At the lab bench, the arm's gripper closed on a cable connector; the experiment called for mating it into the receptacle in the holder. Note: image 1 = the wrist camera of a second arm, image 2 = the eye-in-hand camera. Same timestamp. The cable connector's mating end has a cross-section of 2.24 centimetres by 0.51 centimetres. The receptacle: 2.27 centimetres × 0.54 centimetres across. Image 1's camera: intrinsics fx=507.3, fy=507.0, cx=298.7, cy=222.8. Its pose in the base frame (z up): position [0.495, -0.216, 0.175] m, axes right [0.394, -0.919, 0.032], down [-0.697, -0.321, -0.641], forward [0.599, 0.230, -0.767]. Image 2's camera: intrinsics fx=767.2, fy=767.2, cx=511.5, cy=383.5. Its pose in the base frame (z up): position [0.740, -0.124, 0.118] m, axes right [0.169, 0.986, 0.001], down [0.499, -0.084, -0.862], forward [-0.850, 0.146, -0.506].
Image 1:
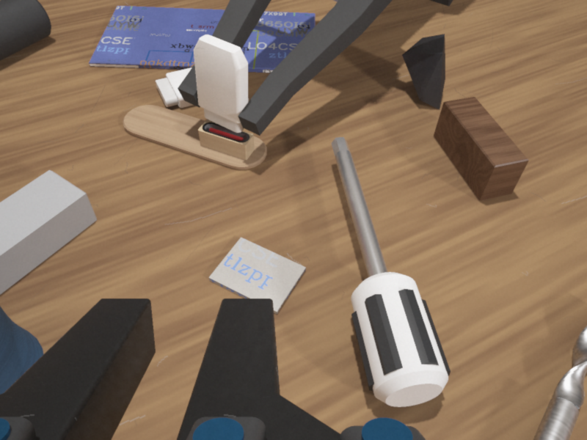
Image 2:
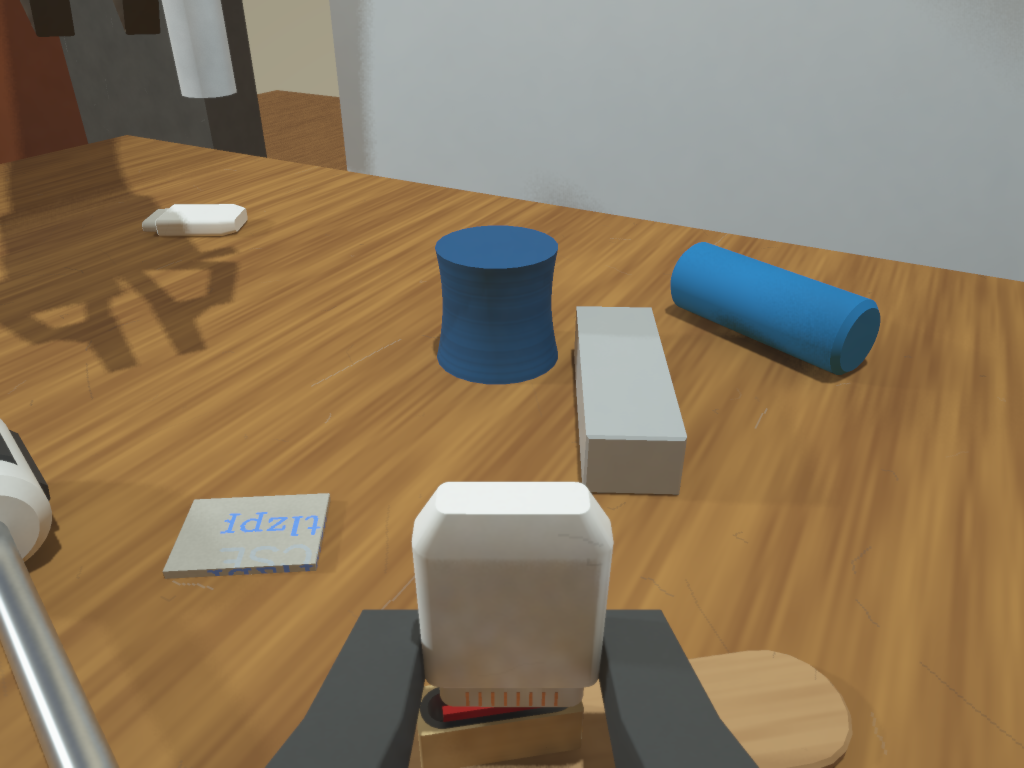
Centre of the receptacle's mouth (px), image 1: (225,132)
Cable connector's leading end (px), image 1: (223,123)
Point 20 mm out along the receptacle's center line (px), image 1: (222,98)
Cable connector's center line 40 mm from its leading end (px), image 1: (219,45)
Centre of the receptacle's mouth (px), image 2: (498,699)
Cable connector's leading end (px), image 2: (511,692)
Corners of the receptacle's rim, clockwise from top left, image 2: (427,694), (562,675), (570,703), (430,724)
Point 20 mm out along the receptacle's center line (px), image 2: (497,610)
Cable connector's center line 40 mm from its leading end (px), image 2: (512,503)
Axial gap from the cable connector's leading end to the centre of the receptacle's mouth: 3.6 mm
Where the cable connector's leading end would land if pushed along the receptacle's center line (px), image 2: (511,707)
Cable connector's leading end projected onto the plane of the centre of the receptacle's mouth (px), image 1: (224,128)
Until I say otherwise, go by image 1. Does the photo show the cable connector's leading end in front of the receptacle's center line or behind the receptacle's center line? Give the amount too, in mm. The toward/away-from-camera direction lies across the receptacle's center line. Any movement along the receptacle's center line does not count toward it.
Behind, 2.6 mm
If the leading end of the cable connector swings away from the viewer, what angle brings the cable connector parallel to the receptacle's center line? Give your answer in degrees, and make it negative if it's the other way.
3
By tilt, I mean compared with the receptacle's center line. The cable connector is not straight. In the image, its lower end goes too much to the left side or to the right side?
left
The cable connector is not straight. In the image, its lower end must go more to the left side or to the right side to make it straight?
right
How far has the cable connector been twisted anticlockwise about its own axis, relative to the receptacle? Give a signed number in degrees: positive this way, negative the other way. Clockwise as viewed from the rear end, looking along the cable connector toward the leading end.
-10
